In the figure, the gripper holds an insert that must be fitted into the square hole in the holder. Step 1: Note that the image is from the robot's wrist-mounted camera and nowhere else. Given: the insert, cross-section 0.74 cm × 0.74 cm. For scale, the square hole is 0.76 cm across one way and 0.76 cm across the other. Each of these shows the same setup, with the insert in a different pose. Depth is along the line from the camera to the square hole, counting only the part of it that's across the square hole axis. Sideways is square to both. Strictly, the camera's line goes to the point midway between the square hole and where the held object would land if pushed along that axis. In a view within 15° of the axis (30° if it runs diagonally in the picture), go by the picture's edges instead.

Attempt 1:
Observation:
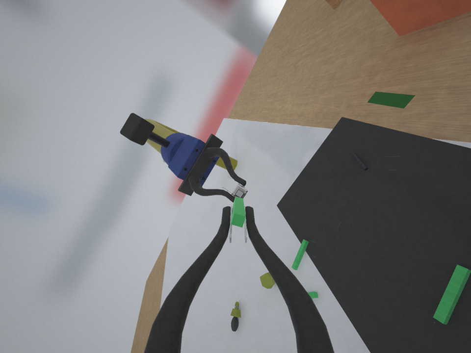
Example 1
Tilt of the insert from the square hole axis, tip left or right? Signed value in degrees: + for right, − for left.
0

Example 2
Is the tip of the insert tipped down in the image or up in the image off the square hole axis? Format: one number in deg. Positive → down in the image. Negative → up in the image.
0

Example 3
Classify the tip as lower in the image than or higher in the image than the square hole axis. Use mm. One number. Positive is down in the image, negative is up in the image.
2

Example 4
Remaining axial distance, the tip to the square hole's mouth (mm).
Hard to tell when looking along the axis: roughly 20 to 41 mm. A look from the side would help.

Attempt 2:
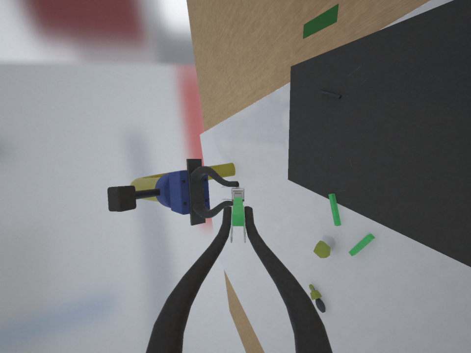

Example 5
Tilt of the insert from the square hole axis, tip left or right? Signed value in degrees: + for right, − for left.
0

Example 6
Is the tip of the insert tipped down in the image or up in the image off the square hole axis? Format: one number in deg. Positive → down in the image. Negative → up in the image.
0

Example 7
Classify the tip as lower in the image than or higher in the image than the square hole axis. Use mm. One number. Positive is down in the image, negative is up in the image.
0

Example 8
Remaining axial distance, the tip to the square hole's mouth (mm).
Hard to tell when looking along the axis: roughly 13 to 34 mm. A look from the side would help.

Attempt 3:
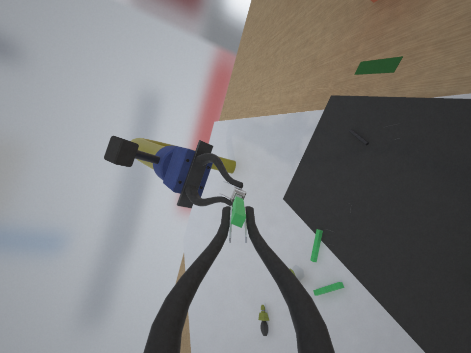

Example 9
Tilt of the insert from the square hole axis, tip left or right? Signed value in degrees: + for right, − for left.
0

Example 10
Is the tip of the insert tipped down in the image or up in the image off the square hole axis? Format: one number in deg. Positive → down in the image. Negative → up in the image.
0

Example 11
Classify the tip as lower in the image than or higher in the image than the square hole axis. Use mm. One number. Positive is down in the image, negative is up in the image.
0

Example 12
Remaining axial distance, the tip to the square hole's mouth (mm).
Hard to tell when looking along the axis: roughly 6 to 26 mm. A look from the side would help.

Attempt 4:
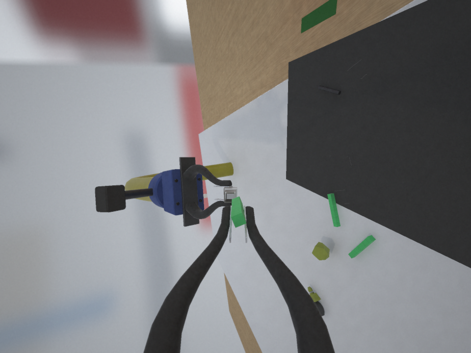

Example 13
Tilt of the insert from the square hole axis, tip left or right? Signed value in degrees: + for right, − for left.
-1

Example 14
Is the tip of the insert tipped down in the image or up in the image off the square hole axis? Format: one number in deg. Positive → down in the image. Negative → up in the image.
0

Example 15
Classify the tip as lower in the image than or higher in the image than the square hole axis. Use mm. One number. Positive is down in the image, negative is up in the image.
2

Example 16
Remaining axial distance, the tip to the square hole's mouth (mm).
Hard to tell when looking along the axis: roughly 2 to 21 mm. A look from the side would help.

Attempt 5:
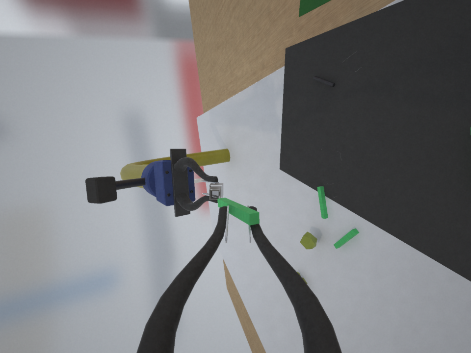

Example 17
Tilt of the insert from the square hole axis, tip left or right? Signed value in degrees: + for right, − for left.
-23

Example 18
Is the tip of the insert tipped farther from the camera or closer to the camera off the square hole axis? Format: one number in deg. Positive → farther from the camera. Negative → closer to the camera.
15

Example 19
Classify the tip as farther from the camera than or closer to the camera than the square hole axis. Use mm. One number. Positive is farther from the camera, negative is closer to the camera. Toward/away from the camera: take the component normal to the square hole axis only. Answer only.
0

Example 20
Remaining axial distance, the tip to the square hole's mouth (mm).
Hard to tell from this far: roughly 9 to 29 mm. A closer look would settle it.

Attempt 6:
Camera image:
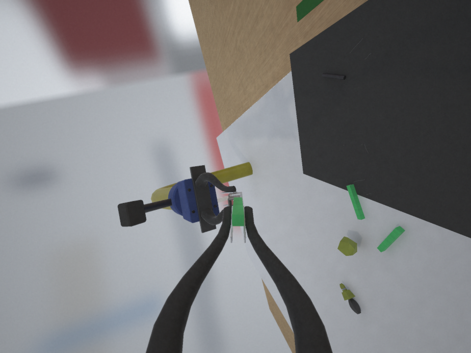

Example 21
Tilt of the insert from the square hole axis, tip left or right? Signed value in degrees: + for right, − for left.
-6

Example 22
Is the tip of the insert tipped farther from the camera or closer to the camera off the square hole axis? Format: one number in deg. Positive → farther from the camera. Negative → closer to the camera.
4

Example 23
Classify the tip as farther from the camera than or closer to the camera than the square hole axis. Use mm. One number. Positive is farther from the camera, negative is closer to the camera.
-6

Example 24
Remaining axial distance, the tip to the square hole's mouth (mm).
Hard to tell from this far: roughly 4 to 23 mm. A closer look would settle it.

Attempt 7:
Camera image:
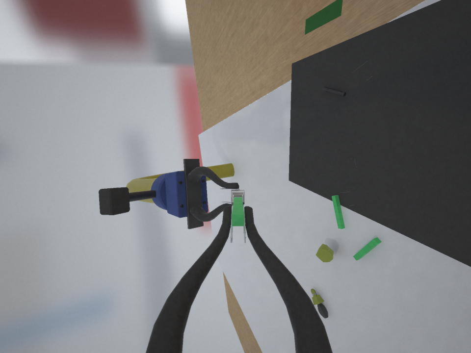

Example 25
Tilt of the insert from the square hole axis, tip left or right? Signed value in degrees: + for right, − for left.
0

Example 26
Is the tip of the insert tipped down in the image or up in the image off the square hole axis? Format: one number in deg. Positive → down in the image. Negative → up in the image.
0

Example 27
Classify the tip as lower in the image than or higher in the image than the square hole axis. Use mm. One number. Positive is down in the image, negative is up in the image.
0

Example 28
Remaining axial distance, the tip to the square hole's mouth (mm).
Hard to tell when looking along the axis: roughly 0 to 18 mm. A look from the side would help.

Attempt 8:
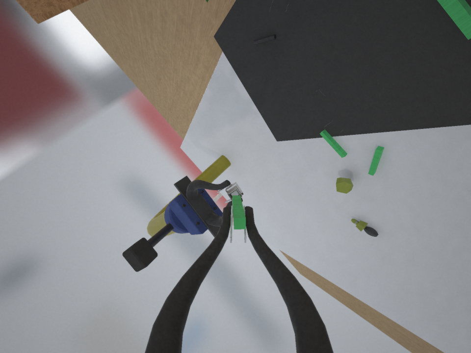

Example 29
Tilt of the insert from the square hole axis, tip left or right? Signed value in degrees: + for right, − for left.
0

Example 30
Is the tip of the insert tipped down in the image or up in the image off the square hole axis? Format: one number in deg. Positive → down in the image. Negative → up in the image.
0

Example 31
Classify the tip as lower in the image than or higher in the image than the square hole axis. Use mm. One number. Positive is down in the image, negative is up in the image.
1

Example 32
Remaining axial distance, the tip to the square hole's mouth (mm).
Hard to tell when looking along the axis: roughly 4 to 23 mm. A look from the side would help.
